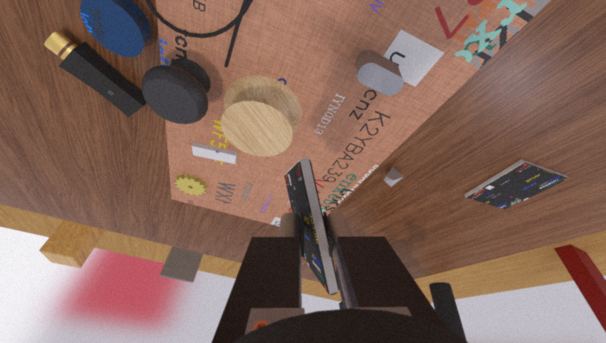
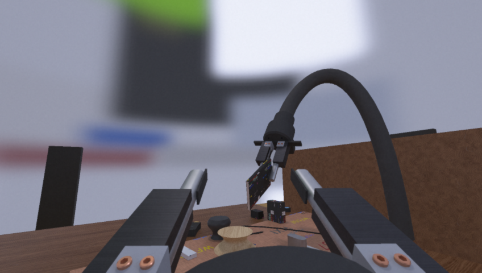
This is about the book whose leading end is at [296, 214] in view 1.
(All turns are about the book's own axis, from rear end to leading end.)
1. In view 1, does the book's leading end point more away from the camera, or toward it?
away
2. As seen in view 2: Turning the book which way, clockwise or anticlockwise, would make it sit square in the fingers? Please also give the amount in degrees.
anticlockwise, 13 deg
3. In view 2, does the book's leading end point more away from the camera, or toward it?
toward
